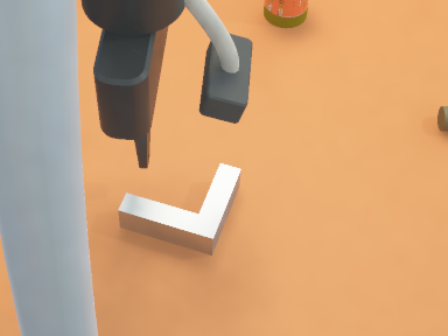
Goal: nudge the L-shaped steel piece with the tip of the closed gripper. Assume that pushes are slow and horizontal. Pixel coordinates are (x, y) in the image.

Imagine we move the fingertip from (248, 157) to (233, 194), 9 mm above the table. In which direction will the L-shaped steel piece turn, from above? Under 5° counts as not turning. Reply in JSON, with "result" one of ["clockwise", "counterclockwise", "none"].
{"result": "clockwise"}
